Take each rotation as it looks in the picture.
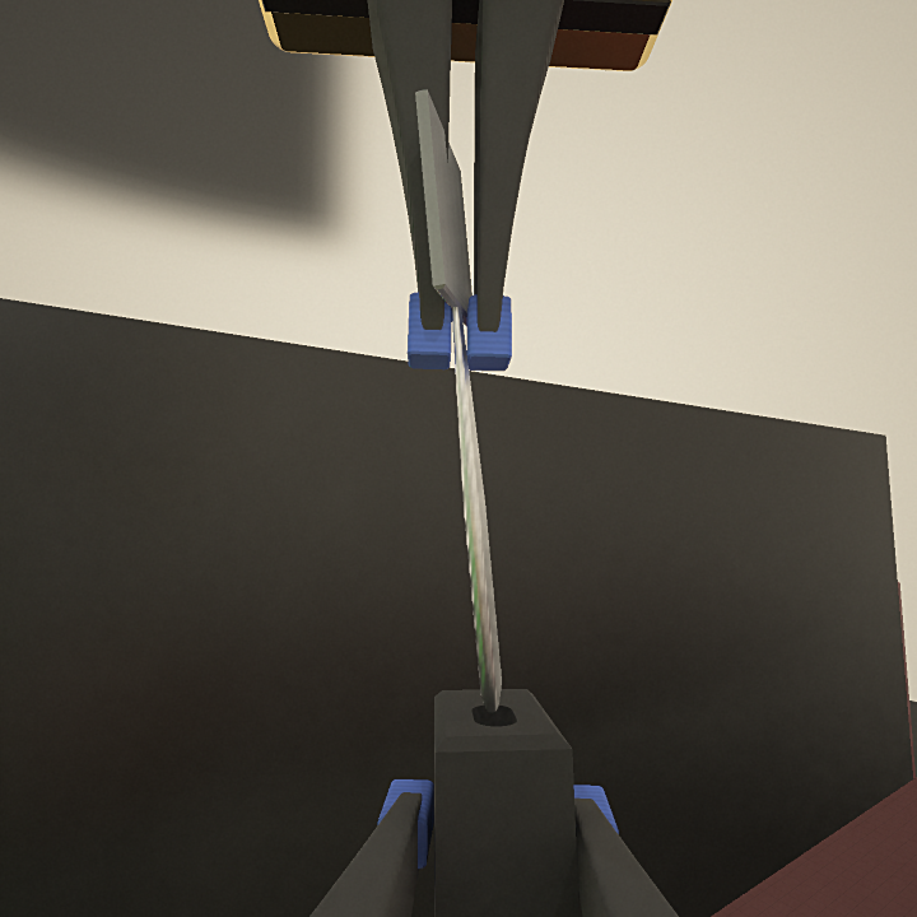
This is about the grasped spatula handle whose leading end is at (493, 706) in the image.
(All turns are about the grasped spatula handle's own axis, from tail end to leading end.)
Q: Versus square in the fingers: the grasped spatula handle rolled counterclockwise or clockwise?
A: clockwise
